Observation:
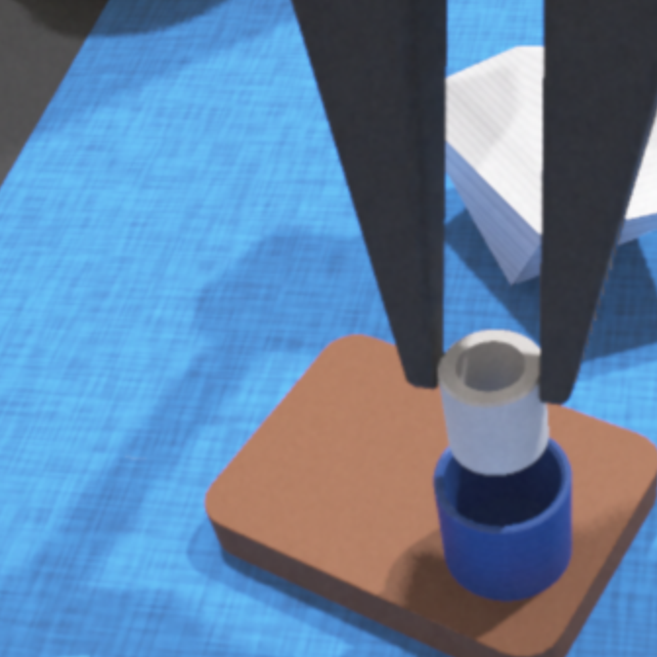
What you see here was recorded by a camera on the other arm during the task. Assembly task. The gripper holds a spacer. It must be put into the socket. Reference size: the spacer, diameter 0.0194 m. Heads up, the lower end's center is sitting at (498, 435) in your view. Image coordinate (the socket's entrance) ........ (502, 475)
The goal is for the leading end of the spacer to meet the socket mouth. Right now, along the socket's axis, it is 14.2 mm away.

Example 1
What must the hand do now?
It's lined up and straight, so slide it straight in.
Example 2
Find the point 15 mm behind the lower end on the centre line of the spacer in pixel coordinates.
(492, 382)
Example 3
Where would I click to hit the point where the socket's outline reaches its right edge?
(561, 470)
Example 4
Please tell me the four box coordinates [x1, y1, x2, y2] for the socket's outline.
[443, 430, 561, 524]
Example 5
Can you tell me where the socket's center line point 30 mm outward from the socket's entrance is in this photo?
(493, 375)
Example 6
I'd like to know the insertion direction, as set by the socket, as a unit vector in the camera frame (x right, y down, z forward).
[0.09, 0.58, 0.81]
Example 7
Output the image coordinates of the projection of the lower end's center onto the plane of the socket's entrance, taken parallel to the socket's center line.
(502, 480)
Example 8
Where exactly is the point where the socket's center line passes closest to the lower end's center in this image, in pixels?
(498, 430)
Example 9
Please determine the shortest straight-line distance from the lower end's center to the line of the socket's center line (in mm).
1.3 mm
